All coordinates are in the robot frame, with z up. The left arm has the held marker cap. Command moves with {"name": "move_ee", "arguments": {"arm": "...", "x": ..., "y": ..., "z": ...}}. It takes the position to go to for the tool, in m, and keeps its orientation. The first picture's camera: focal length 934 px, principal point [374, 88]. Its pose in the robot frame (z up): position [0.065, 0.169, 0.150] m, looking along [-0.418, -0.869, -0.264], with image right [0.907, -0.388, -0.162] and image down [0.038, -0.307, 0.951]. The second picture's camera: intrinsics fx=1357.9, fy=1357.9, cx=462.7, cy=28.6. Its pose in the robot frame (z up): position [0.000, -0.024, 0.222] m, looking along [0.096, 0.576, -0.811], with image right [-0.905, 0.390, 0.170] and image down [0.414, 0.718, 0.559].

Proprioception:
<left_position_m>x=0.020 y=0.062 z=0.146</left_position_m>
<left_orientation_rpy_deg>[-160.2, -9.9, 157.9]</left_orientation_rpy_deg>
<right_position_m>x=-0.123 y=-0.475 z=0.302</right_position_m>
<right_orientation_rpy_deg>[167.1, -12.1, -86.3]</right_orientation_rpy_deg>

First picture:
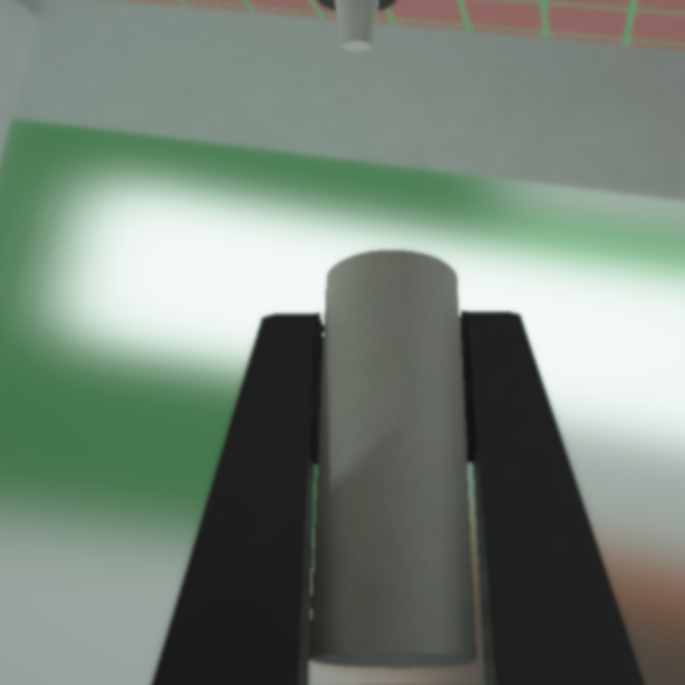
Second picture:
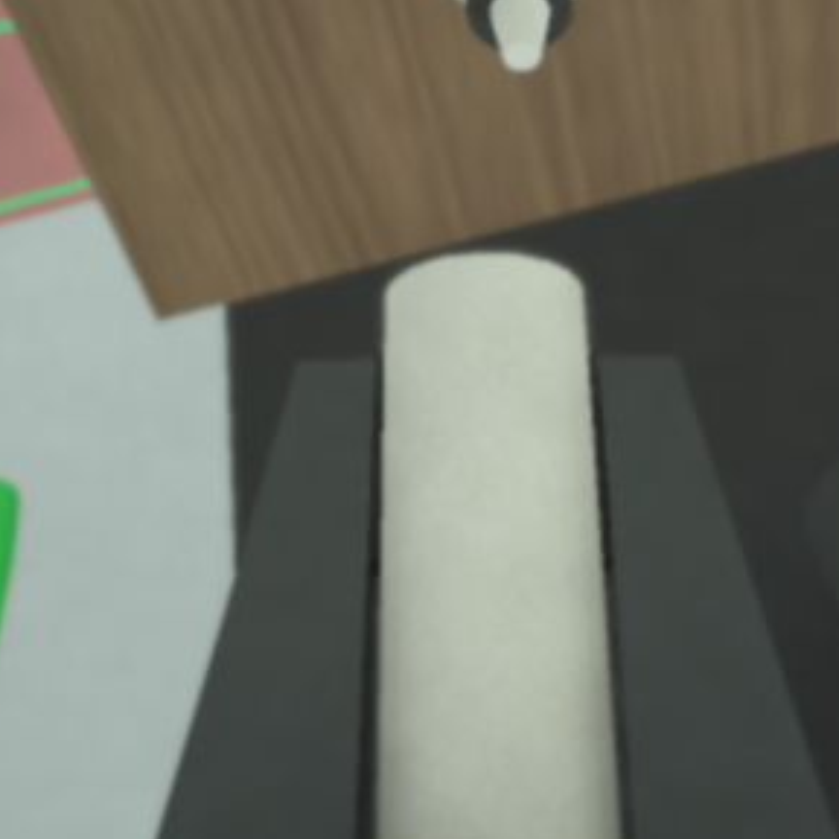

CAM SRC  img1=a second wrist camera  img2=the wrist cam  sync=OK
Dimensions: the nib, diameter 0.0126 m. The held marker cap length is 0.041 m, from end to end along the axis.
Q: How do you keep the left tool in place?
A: {"name": "move_ee", "arguments": {"arm": "left", "x": 0.020, "y": 0.062, "z": 0.146}}

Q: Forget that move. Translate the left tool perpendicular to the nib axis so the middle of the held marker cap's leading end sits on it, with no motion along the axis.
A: {"name": "move_ee", "arguments": {"arm": "left", "x": 0.016, "y": 0.064, "z": 0.147}}

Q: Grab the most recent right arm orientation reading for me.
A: [167.1, -12.1, -86.3]
